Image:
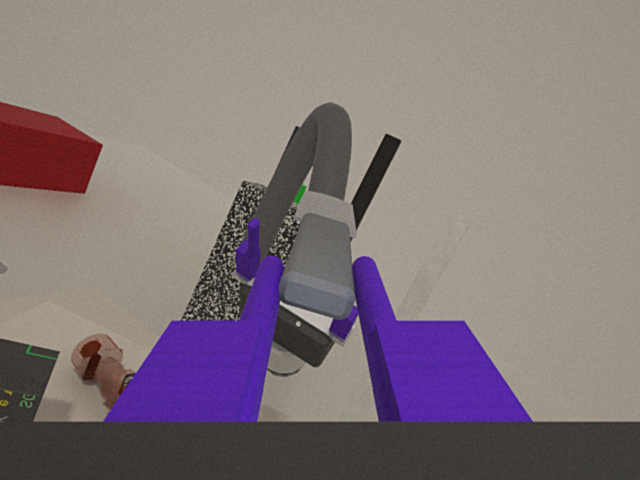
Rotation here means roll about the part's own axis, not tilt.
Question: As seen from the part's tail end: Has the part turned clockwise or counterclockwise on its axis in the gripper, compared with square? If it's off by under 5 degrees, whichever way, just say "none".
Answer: clockwise

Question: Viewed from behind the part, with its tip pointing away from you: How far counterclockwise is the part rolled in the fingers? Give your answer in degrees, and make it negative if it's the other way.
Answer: -17

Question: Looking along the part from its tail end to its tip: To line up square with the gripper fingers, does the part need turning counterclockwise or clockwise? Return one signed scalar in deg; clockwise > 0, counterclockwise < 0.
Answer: -17
